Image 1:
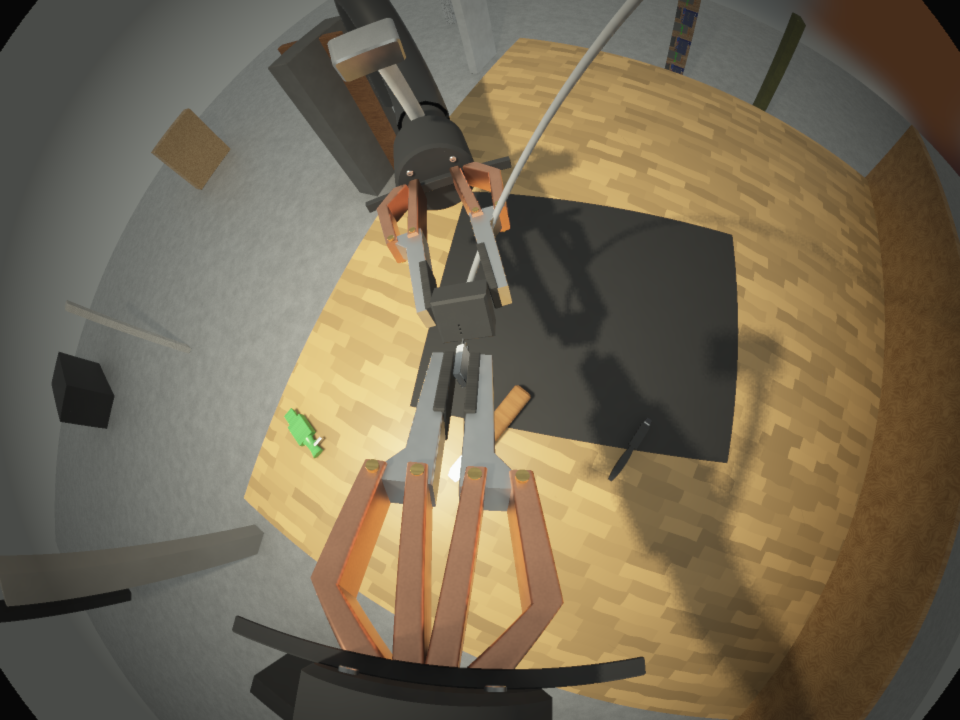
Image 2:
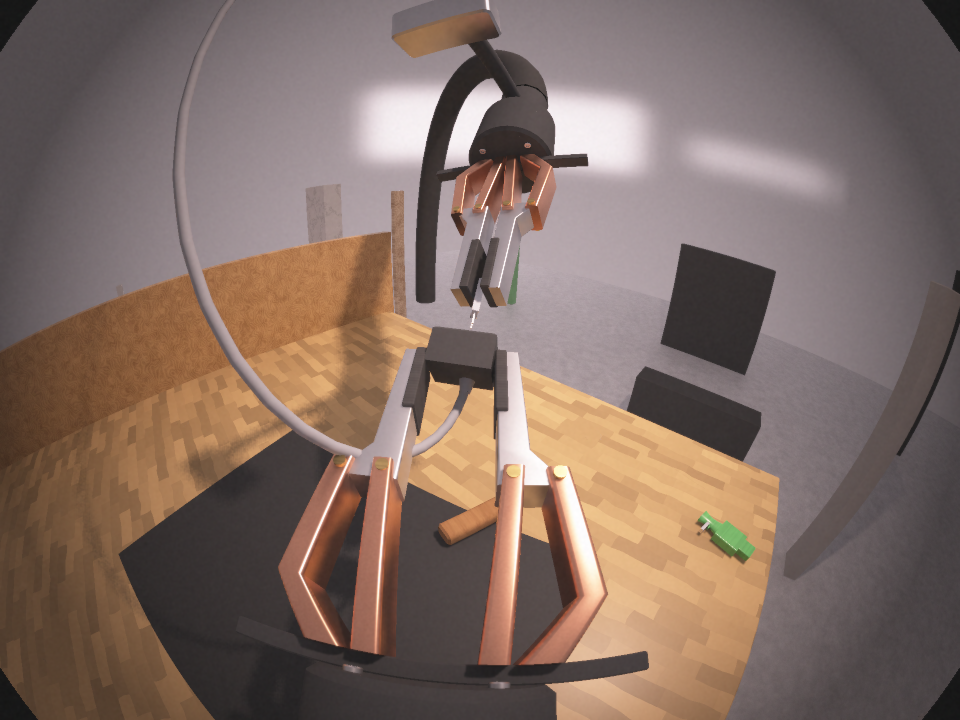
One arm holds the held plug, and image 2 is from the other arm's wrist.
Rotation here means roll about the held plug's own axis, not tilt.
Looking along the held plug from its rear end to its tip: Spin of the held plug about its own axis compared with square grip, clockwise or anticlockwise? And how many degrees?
Anticlockwise, 26.4°
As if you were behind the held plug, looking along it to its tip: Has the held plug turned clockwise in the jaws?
No
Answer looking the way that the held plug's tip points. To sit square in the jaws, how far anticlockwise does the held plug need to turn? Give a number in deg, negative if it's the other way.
-26.4
